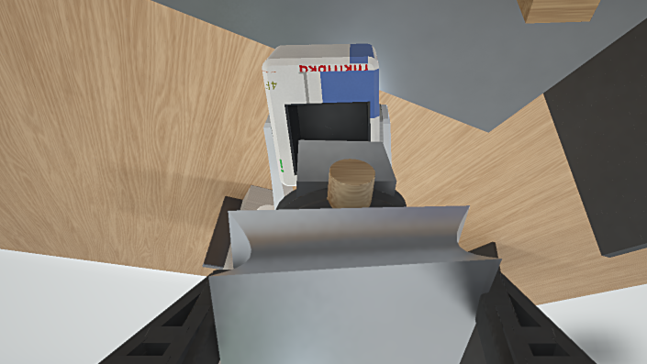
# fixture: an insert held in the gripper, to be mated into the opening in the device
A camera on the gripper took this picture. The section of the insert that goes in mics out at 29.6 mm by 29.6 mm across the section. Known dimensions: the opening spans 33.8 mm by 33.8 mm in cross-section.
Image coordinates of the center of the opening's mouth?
(330, 140)
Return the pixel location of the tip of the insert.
(338, 173)
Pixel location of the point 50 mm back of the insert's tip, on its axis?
(353, 289)
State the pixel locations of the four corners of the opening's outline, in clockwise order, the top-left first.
(287, 106), (367, 103), (369, 170), (296, 173)
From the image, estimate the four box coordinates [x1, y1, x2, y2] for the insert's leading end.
[299, 139, 379, 202]
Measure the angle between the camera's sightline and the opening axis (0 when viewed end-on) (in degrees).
28.8°
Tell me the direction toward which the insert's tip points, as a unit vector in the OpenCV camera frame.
[-0.18, -0.47, 0.86]
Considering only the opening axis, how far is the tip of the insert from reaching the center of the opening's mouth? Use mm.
26.0 mm
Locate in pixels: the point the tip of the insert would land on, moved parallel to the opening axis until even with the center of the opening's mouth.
(340, 140)
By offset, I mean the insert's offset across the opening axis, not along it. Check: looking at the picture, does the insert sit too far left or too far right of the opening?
Too far right
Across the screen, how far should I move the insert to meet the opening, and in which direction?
4.5 mm to the left
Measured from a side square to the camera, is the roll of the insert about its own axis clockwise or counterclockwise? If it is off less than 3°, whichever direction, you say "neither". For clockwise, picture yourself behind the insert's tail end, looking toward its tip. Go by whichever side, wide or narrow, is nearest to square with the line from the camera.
Clockwise
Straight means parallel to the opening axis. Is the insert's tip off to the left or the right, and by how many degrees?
The left, 6.7°
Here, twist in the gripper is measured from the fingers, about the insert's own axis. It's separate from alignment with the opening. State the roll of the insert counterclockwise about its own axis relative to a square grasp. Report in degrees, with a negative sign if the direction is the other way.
-7.9
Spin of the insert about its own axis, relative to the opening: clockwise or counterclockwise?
Clockwise
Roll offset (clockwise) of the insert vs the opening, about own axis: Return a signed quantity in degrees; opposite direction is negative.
7.5
